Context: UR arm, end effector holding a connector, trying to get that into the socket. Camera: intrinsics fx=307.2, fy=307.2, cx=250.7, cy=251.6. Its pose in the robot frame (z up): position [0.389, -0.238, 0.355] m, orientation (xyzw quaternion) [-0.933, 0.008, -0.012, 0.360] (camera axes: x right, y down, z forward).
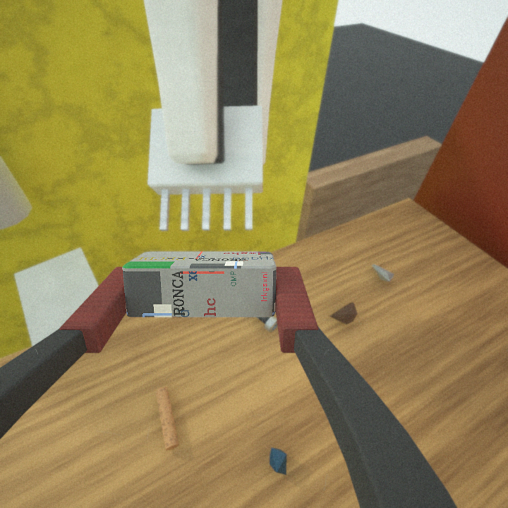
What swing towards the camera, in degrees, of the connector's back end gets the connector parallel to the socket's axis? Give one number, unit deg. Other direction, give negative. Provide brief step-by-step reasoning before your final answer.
If it were straight, the connector would be seen about 82° from end-on
It's seen about 103° from end-on
Its back end leans 103 - 82 = 21° away from the camera, so its leading end points towards the camera
Final answer: 21

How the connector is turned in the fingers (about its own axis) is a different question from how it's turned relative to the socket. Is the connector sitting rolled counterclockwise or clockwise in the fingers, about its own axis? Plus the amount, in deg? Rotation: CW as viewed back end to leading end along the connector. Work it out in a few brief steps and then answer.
Across its leading end, its midline runs from [160, 230] to [252, 229]
Square in the fingers, that would run from [172, 234] to [245, 224]
So it's rolled about 27° counterclockwise
Final answer: counterclockwise, 27°

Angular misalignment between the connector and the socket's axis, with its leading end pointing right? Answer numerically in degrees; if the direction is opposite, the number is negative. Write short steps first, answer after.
Leading end at [206, 229]
10 mm back along its center line: [207, 171]
If it were straight, that would be at [204, 166]
The difference has a component of 4.0 px right
At about 6.2 px/mm, that's 4.0 / 6.2 = 0.6 mm
Its back end leans asin(0.6 / 10) = 3° that way, so its leading end points left
Final answer: -3

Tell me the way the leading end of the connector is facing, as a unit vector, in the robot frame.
[-0.01, -0.84, -0.55]

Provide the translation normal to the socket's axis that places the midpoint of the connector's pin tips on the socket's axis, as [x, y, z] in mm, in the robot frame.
[-11.0, 39.7, -28.7]

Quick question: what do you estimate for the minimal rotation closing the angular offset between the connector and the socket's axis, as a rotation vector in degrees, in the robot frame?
[21, -1, 0]

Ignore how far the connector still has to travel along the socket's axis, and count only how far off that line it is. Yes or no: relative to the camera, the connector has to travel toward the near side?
No

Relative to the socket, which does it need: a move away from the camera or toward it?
away

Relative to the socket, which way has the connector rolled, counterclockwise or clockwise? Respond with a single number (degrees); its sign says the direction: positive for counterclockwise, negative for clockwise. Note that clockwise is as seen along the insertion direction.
-3

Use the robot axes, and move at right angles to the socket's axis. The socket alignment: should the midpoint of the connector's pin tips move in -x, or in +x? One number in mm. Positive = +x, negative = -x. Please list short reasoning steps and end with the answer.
Move right ≈ -3.4 mm, along [0.99, 0.12, -0.09]
Move away from the camera ≈ 50.1 mm, along [-0.15, 0.80, -0.58]
x: -3.4 × 0.99 + 50.1 × -0.15 = -10.9 mm
Final answer: -10.9

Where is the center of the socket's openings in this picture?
[191, 258]

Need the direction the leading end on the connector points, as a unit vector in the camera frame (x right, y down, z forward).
[0.00, 0.99, -0.15]

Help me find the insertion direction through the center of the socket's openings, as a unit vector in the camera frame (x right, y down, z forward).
[0.00, 0.98, 0.21]

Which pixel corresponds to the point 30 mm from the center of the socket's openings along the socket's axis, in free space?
[187, 163]

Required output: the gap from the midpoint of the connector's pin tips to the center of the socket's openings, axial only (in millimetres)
16.1 mm

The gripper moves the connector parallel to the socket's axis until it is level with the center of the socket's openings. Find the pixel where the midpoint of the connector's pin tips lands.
[208, 321]

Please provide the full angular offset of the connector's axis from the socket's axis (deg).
21°
